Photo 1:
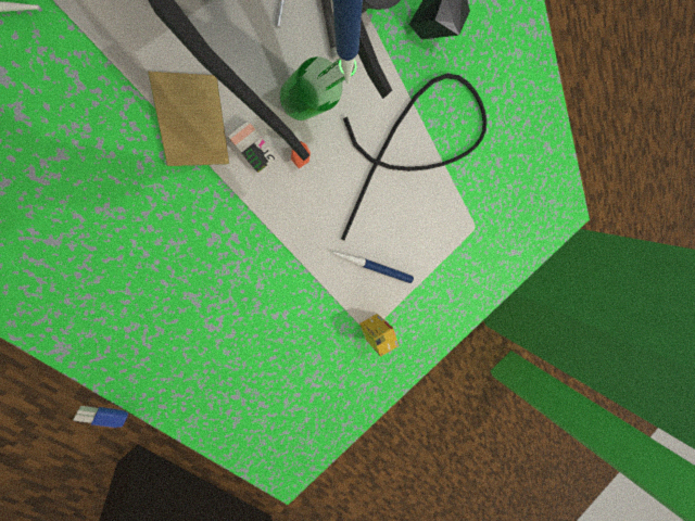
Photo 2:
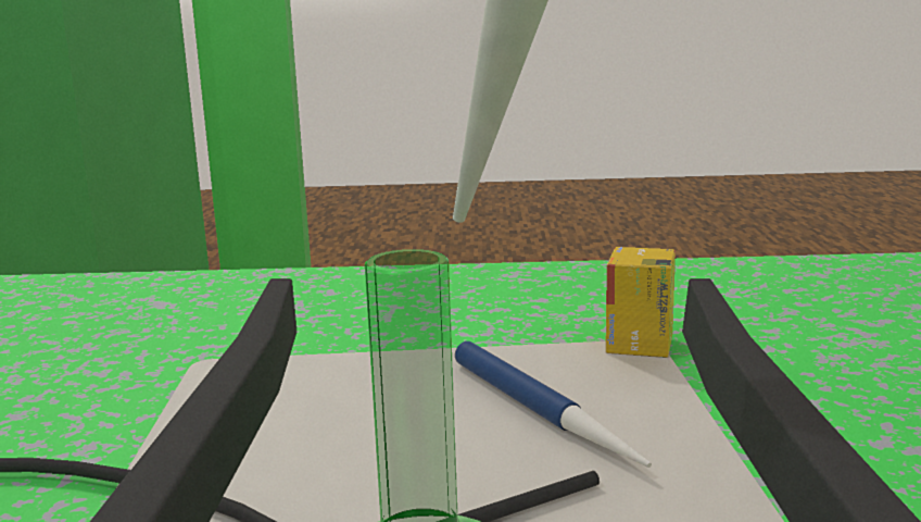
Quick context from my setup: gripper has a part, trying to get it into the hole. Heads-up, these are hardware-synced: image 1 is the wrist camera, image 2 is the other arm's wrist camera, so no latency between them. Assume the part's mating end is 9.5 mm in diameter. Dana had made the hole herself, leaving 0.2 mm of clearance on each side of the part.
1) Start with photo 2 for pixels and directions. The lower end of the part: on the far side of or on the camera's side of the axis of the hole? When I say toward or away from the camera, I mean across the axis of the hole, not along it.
far side
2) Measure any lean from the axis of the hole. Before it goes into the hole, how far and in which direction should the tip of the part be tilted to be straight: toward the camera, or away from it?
20° toward the camera
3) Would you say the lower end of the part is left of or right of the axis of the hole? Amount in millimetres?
right, 8.3 mm
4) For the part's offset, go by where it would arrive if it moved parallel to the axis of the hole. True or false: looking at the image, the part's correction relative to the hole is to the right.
False
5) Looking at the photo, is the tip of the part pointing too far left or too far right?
It's pointing too far left.
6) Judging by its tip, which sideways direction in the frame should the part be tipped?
Right
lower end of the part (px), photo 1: [347, 82]
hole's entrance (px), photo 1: [348, 65]
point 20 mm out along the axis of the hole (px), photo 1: [361, 56]
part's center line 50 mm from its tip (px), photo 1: [347, 42]
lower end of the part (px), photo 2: [458, 219]
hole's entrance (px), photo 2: [406, 259]
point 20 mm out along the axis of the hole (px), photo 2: [400, 127]
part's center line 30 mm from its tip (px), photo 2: [505, 42]
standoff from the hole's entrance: 4.3 mm
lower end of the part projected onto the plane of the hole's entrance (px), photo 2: [459, 245]
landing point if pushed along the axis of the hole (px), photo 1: [344, 83]
